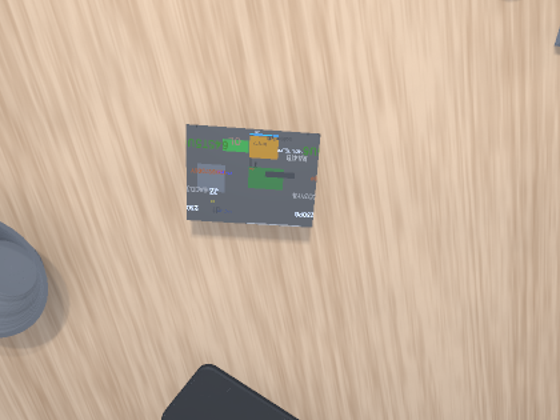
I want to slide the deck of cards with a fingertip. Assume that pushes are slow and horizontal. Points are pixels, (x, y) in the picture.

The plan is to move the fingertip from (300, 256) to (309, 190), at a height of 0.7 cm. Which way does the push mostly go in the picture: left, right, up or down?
up

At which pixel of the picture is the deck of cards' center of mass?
(252, 177)

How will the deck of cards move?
It slides, and turns counterclockwise by about 25° (seen from above).
